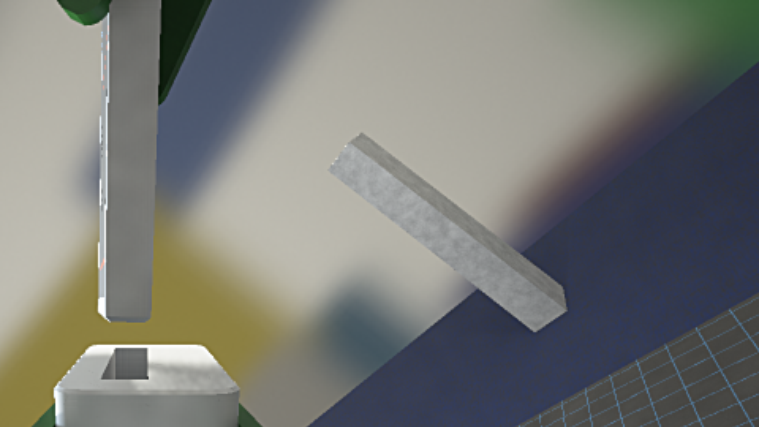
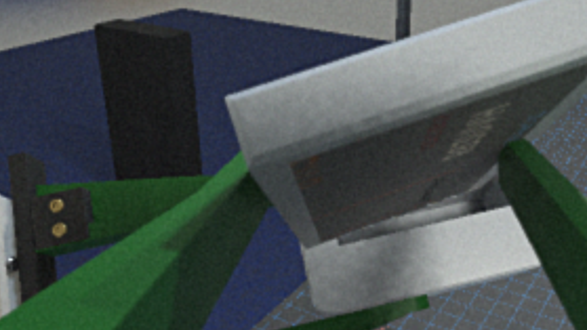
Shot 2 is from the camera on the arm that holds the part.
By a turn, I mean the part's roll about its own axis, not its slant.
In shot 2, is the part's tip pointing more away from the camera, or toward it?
Away
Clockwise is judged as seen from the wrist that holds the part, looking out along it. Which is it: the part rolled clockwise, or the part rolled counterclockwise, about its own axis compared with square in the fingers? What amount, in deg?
Counterclockwise, 21°
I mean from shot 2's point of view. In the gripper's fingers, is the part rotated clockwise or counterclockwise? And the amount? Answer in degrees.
Counterclockwise, 21°
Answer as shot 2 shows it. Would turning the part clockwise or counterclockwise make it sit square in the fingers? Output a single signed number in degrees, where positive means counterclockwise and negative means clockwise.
-21
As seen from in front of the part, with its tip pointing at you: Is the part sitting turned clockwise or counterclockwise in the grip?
Clockwise
